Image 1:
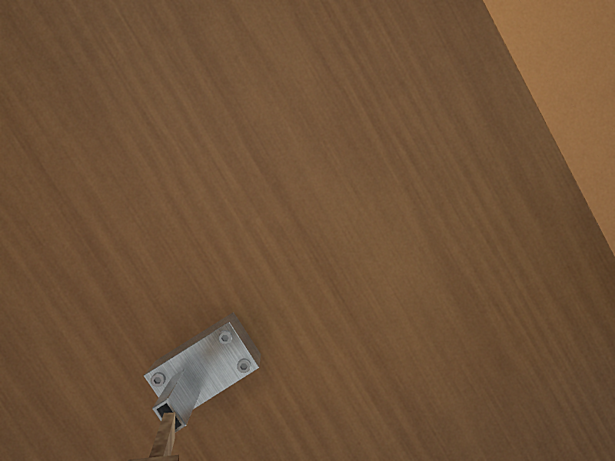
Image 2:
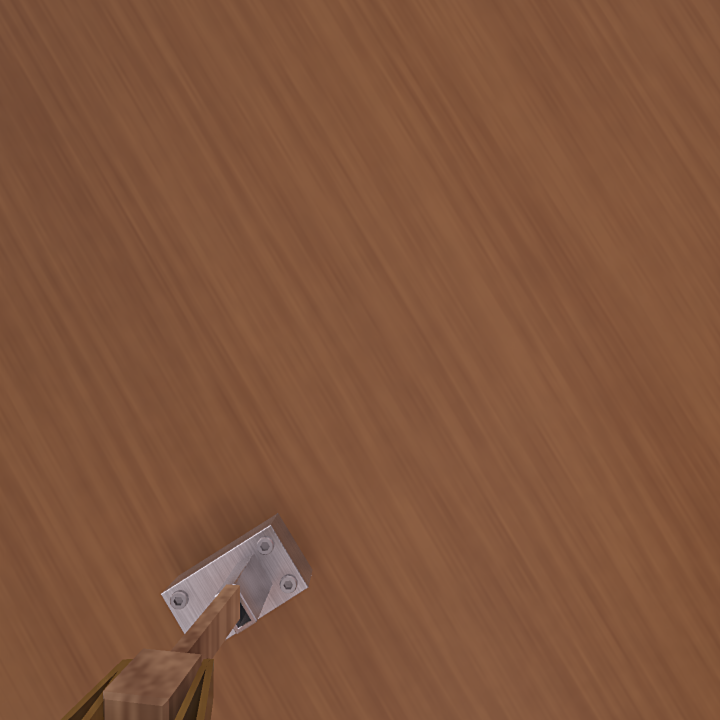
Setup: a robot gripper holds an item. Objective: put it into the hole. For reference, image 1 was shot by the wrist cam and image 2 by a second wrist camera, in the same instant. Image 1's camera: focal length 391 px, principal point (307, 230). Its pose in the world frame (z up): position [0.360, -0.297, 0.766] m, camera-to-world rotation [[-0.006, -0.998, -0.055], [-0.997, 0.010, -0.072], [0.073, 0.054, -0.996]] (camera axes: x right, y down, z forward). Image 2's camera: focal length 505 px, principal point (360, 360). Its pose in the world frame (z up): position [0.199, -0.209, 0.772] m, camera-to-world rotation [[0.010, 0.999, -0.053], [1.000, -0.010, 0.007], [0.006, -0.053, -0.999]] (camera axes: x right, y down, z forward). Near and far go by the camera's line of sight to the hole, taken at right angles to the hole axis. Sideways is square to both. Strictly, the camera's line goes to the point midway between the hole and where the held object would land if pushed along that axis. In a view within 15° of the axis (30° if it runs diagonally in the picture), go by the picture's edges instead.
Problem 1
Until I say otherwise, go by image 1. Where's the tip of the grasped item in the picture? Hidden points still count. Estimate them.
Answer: (169, 425)
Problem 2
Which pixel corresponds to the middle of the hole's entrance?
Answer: (168, 417)
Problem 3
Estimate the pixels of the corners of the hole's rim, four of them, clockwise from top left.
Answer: (156, 409), (166, 403), (181, 425), (171, 431)
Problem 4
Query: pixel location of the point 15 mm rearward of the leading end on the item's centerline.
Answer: (164, 443)
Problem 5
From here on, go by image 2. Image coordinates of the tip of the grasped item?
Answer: (233, 600)
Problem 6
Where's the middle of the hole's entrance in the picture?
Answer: (235, 609)
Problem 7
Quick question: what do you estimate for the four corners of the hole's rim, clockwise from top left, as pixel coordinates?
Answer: (220, 598), (232, 590), (250, 620), (238, 628)
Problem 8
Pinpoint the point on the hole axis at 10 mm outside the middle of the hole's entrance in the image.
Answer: (227, 623)
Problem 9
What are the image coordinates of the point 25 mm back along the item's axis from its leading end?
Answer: (199, 646)
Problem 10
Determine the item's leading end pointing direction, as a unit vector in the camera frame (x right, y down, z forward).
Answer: [0.14, -0.03, 0.99]
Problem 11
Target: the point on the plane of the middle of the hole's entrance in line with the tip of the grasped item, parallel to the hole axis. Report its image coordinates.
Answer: (234, 599)
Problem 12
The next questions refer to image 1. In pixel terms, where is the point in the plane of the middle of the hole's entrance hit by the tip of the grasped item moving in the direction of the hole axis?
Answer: (170, 424)
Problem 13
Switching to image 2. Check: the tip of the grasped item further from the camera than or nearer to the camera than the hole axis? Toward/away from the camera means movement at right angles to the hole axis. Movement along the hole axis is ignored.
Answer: nearer
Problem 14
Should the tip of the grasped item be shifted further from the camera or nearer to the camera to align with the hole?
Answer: further
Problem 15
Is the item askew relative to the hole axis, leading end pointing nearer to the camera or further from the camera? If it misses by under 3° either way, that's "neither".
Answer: nearer
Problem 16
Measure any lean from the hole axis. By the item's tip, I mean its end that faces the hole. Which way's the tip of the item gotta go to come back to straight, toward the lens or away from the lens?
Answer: Away
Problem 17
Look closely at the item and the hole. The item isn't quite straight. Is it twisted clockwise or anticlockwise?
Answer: clockwise
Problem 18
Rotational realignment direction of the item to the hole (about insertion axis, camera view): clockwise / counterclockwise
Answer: counterclockwise
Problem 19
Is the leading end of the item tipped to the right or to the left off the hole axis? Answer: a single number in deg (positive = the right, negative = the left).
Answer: 5
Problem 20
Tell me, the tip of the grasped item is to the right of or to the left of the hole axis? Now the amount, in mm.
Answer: 1.9 mm left
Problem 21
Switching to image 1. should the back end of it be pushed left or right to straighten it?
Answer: left
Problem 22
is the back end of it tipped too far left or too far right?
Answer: right
